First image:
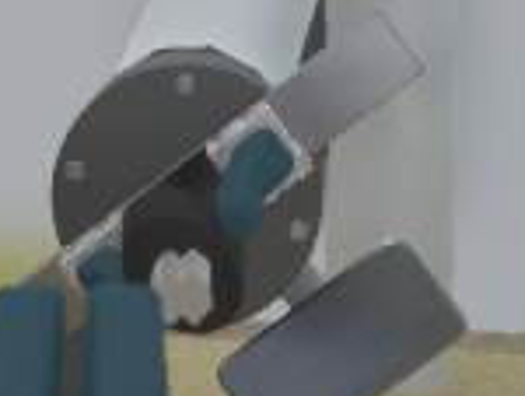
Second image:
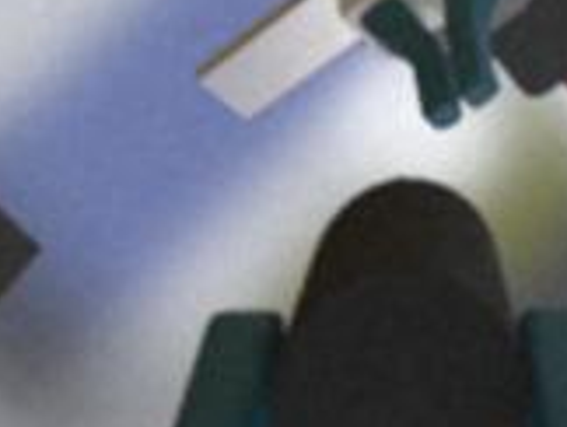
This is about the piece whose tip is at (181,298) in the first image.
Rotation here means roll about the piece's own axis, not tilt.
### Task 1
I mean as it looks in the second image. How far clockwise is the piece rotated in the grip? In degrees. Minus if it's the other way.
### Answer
10

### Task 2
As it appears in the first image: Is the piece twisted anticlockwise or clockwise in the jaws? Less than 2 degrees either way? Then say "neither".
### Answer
anticlockwise

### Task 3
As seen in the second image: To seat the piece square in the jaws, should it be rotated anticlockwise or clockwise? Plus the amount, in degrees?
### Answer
anticlockwise, 10 degrees
